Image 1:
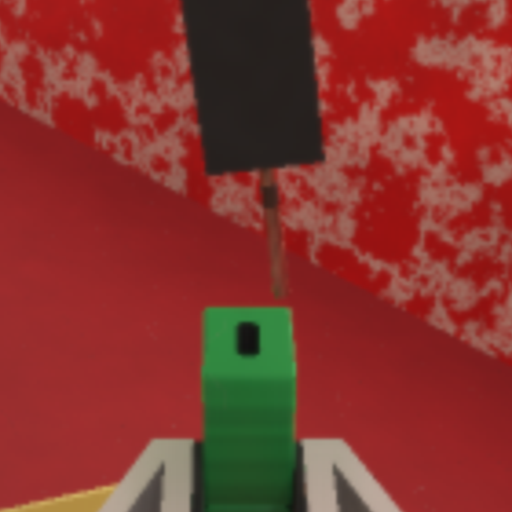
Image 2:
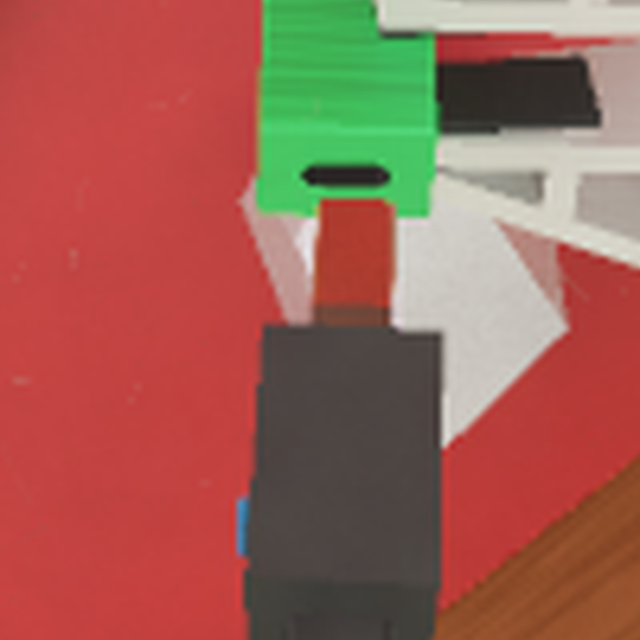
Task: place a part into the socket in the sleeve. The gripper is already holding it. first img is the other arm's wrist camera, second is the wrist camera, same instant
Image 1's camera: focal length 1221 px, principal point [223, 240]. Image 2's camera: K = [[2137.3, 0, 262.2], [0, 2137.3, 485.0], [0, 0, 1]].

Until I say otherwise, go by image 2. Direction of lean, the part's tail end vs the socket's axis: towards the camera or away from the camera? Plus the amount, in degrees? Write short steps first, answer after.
If it were straight, the part would be seen about 43° from end-on
It's seen about 50° from end-on
Its tail end leans 50 - 43 = 7° away from the camera, so its tip points towards the camera
Final answer: Away, 7 deg
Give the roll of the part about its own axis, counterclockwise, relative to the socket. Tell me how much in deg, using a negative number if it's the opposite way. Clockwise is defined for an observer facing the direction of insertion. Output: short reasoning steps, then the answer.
Across its tip, its midline runs from [317, 203] to [397, 207]
Matched to the socket, that would run from [317, 203] to [397, 207]
So it's rolled about 0°
Final answer: 0
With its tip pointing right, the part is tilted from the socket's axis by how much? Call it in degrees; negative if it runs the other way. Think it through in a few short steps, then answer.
Tip at [357, 205]
30 mm back along its center line: [344, 498]
If it were straight, that would be at [357, 469]
The difference has a component of 12.1 px left
At about 12.74 px/mm, that's 12.1 / 12.74 = 0.9 mm
Its tail end leans asin(0.9 / 30) = 2° that way, so its tip points right
Final answer: 2
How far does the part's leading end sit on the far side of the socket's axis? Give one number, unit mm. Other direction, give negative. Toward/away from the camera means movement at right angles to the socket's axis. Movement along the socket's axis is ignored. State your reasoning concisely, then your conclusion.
Image 2: tip at [357, 205], socket at [345, 175]
Image 1: tip at [281, 284], socket at [248, 338]
Let g be the gap along the axis, d the offset away from image 2's camera, and s the offset to the right in image 2
s ≈ 1.0 mm
In image 2 it looks 2.6 mm out along the axis: 0.67 g + 0.74 d = 2.6
In image 1 it looks 3.8 mm across the axis (right is positive): -1.0 d + 0.06 s = 3.8
Solving: g = 8.0 mm, d = -3.7 mm
Final answer: -3.7
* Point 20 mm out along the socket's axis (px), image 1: [249, 187]
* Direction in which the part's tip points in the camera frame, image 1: [0.13, 0.89, 0.43]
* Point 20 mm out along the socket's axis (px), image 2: [345, 335]
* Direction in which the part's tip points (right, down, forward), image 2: [0.06, -0.84, 0.53]
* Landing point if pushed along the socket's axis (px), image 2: [357, 144]
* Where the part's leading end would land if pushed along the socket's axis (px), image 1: [279, 342]
